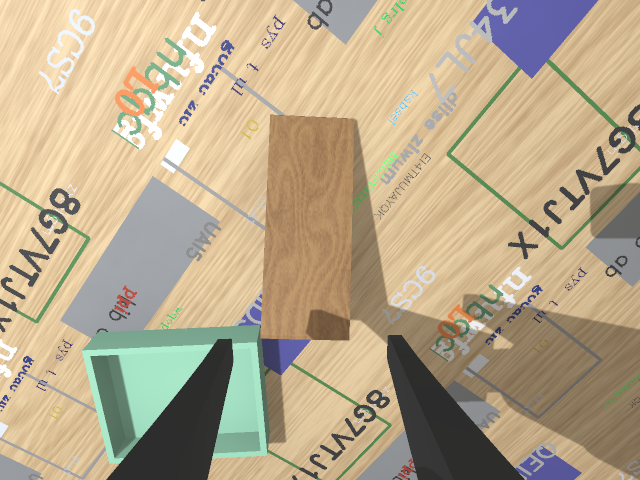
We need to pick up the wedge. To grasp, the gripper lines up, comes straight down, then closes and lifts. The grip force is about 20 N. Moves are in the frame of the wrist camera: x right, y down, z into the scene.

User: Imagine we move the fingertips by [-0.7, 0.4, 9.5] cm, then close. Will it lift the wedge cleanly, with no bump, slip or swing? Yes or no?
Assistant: Yes

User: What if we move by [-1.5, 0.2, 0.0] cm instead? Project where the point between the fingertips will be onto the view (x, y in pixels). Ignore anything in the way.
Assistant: [268, 353]

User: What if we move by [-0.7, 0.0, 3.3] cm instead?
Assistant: [295, 328]

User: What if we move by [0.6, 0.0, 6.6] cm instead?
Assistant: [324, 315]

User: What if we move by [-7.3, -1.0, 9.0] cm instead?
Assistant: [187, 292]
